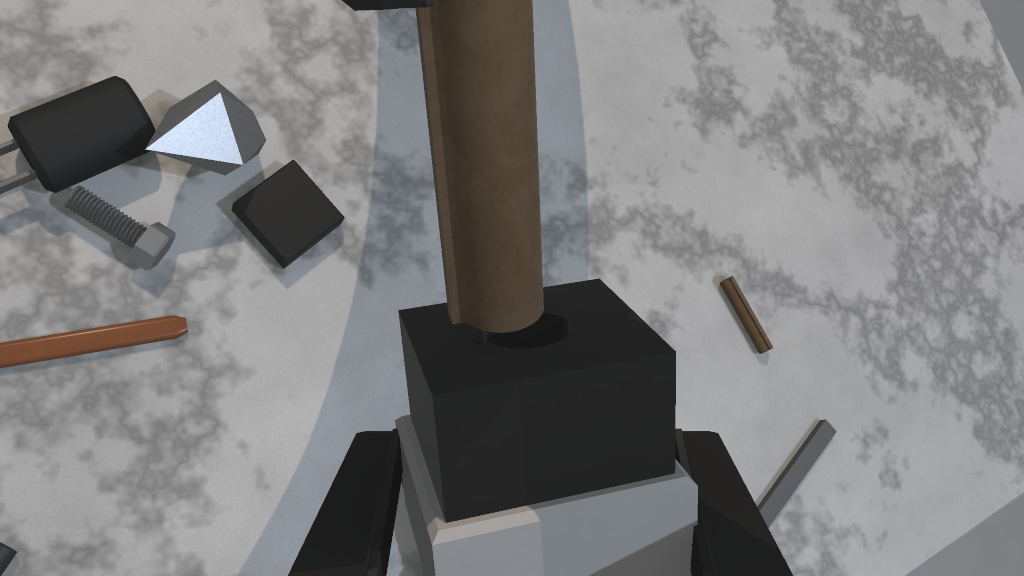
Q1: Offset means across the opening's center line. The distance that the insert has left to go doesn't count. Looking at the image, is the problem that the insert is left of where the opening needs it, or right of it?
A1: It's left of it.
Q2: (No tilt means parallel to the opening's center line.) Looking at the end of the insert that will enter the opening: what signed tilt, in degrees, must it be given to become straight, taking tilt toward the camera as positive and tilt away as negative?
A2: 11°
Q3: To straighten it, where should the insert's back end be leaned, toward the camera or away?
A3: It should be leaned away from the camera.
